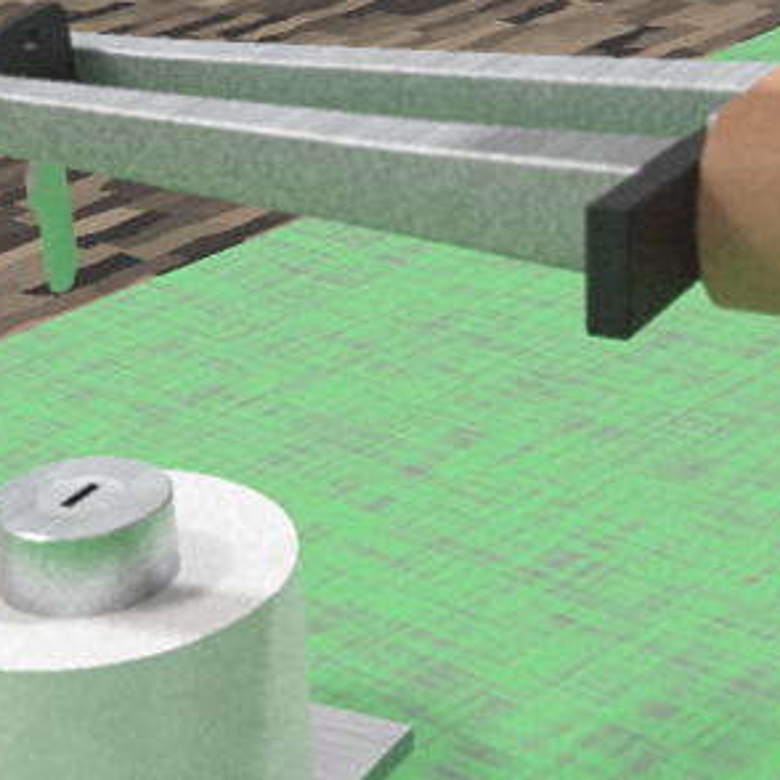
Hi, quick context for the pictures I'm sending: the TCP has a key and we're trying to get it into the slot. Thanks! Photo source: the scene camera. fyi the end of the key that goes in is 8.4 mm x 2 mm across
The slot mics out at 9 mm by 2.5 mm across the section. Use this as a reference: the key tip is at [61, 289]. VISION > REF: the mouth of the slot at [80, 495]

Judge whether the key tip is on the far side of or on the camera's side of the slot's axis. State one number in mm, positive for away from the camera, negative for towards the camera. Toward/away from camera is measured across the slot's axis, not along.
-0.1

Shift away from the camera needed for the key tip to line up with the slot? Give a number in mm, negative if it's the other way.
0.1

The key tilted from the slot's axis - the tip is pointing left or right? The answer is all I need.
right

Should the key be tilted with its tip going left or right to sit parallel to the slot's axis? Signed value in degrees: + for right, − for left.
-3

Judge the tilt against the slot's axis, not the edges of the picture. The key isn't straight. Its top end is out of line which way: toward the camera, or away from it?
toward

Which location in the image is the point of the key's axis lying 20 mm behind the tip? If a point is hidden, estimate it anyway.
[44, 170]

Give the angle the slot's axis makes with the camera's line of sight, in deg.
66°

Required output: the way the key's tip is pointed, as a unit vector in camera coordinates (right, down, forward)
[0.11, 0.97, 0.22]

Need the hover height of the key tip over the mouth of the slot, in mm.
35.1 mm

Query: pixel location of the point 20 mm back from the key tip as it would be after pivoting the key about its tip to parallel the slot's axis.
[50, 168]

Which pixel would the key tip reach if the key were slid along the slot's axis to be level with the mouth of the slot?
[81, 495]
